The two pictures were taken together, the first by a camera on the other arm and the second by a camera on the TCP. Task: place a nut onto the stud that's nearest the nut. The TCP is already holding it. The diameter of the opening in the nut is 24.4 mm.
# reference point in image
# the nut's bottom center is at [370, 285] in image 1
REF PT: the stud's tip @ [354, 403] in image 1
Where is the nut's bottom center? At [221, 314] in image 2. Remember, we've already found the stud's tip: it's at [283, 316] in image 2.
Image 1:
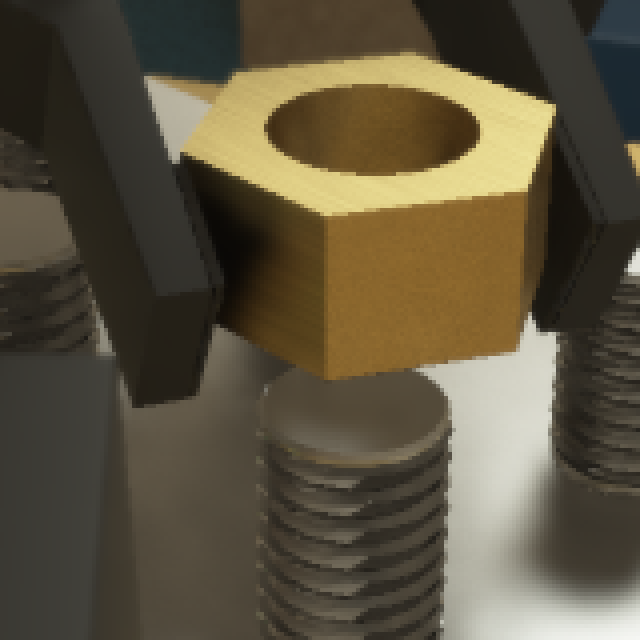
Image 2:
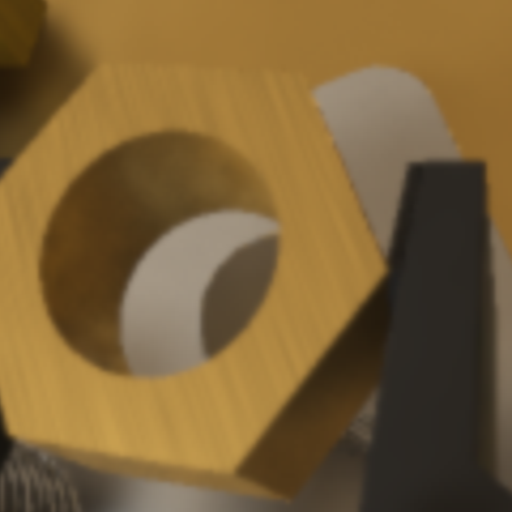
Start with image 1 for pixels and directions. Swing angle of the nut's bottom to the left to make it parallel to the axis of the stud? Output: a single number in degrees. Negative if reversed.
0

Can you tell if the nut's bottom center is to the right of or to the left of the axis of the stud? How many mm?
right, 1.6 mm

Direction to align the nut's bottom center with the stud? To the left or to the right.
left

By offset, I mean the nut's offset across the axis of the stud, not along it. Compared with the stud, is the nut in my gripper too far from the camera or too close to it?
It's too far from the camera.

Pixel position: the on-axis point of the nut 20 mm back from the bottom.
[373, 131]

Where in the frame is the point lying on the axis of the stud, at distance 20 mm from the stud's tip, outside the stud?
[357, 254]

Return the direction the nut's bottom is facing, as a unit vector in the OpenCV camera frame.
[-0.02, 0.87, 0.50]

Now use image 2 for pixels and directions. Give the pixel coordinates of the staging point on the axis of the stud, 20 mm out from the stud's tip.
[234, 262]

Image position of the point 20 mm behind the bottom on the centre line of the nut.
[155, 250]

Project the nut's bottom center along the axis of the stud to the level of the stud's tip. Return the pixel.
[255, 345]

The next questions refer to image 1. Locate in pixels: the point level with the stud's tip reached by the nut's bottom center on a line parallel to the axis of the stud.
[367, 382]

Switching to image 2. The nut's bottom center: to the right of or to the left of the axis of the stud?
left

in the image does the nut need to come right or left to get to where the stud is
right

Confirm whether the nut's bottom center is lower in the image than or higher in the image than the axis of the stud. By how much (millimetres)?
lower, 3.8 mm
